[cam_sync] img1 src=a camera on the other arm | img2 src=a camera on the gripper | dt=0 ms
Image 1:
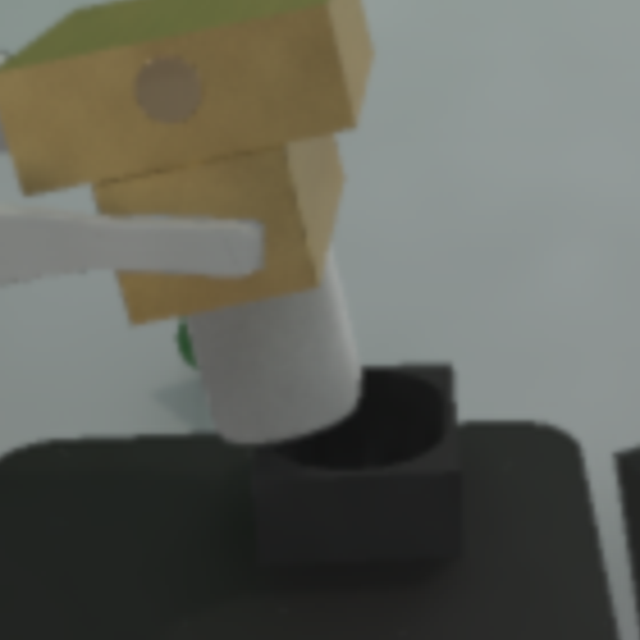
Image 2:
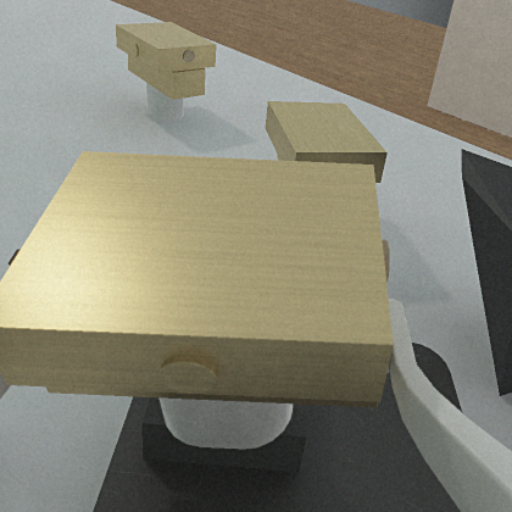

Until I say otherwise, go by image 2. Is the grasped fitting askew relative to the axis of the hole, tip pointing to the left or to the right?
Right
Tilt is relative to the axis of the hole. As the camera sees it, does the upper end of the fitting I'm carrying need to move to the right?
Yes
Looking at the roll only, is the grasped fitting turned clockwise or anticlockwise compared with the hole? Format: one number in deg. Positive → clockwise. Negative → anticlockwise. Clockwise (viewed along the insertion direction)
0.8
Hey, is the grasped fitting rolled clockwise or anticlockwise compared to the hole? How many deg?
0.8° clockwise
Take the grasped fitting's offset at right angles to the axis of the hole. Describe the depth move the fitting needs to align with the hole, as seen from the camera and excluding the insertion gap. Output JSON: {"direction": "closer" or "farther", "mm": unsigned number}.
{"direction": "farther", "mm": 8.7}
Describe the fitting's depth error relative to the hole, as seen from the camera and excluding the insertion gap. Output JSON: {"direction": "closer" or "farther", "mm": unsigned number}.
{"direction": "closer", "mm": 8.7}
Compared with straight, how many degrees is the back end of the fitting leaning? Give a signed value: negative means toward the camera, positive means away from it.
-9.8°
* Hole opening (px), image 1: [358, 417]
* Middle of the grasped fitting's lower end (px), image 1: [291, 405]
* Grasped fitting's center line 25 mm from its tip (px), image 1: [243, 223]
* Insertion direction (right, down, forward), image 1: [0.01, 0.90, 0.44]
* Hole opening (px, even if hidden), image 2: [232, 380]
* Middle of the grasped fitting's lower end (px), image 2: [229, 405]
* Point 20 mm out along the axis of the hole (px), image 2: [238, 316]
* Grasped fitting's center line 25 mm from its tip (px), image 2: [221, 336]
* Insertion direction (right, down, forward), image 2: [-0.13, 0.87, 0.47]
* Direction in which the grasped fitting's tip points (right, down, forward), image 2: [-0.04, 0.78, 0.62]
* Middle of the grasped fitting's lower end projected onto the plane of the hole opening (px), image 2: [228, 412]
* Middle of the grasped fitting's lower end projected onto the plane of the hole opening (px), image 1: [292, 420]
